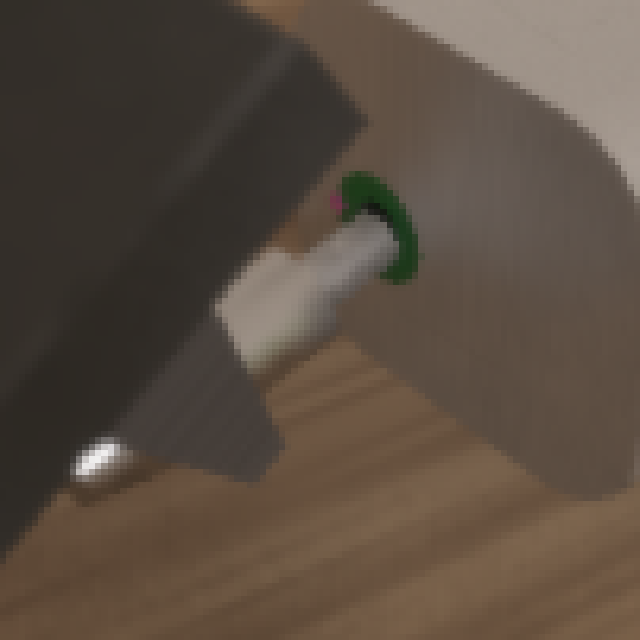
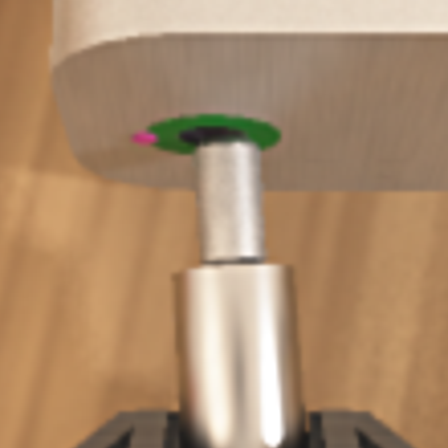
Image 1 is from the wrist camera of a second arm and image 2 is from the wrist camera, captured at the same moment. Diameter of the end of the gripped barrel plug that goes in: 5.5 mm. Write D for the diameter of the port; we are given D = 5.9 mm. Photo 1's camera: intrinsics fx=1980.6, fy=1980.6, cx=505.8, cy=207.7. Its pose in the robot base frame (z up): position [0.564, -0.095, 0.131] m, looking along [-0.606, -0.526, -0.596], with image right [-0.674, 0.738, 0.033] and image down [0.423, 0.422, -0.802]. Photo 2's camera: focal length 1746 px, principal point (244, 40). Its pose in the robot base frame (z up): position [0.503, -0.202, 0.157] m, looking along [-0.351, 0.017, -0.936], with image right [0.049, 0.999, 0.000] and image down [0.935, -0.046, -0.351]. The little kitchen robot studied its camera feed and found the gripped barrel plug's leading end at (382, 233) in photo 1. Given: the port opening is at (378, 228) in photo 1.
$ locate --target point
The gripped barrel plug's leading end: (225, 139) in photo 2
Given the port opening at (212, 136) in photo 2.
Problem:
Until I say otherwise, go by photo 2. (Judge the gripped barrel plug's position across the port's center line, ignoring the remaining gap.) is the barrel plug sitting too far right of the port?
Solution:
yes
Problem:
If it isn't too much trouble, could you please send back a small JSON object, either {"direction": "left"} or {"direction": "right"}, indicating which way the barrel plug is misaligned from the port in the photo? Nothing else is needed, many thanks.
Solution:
{"direction": "right"}
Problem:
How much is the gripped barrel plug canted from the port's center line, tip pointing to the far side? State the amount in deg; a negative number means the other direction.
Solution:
-7
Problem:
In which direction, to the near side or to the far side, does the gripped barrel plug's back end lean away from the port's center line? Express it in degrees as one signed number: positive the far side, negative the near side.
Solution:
7
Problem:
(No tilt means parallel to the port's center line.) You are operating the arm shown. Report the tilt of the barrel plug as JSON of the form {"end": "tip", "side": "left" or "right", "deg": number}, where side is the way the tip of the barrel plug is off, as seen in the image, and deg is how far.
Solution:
{"end": "tip", "side": "left", "deg": 4}
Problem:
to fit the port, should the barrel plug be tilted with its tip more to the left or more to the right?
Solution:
right
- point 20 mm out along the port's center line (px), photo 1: (209, 320)
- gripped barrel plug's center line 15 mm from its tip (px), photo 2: (236, 320)
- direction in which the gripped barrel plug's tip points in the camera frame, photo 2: [-0.06, -0.97, 0.23]
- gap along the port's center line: 0.4 mm
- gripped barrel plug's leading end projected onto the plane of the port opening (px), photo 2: (225, 135)
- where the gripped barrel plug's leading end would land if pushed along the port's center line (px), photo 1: (386, 231)
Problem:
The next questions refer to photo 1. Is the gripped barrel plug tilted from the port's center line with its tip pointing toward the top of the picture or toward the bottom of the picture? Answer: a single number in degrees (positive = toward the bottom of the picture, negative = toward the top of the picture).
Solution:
-7
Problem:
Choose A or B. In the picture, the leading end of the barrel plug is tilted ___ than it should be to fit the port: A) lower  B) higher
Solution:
B
